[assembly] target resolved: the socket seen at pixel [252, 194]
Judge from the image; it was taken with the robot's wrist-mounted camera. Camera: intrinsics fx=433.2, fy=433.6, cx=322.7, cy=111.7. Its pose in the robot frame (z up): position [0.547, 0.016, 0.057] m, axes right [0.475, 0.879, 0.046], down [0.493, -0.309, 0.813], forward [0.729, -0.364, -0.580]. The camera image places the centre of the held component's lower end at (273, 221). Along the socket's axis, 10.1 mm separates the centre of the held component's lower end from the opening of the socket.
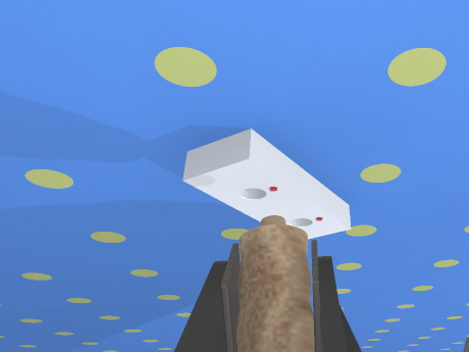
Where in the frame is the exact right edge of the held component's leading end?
(285, 220)
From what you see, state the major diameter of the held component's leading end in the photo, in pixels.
25 px
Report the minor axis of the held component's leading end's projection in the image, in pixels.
12 px
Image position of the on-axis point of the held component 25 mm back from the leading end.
(276, 336)
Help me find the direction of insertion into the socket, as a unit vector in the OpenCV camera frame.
[-0.05, -0.81, 0.58]
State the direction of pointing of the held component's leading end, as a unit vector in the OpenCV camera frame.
[-0.10, -0.75, 0.65]
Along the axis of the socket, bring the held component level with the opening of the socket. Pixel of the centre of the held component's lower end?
(273, 182)
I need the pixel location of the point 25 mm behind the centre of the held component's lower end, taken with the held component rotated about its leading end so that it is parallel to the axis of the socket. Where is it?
(270, 339)
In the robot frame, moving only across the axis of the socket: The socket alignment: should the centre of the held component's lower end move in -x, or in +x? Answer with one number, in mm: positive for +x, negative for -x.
3
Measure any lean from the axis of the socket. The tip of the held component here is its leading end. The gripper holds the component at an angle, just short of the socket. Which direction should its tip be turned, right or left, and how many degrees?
Right, 2.6 degrees
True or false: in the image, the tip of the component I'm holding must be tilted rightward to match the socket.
True
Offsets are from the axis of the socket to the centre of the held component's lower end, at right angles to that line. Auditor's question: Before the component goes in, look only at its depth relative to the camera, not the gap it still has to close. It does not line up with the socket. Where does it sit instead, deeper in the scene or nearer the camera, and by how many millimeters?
Nearer the camera, 7 mm
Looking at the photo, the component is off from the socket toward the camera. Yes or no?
Yes
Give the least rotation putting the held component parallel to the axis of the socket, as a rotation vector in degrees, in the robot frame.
[5, 3, 0]
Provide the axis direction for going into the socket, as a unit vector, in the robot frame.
[0.00, 0.00, -1.00]
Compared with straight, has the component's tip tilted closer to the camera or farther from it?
Farther from the camera.
